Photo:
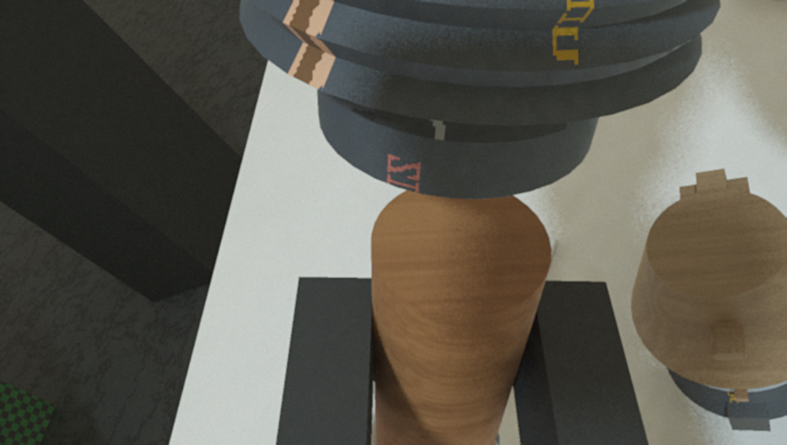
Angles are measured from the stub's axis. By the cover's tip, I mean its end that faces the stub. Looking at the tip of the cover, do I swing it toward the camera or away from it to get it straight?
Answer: Away
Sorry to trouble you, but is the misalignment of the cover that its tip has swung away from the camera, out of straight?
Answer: No
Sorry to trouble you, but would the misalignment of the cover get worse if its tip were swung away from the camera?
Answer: No
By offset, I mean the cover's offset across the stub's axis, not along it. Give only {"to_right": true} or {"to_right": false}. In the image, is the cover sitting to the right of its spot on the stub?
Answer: {"to_right": false}
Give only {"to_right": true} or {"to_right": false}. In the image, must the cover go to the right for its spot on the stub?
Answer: {"to_right": true}
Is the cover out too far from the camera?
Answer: Yes
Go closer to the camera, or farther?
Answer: Closer.
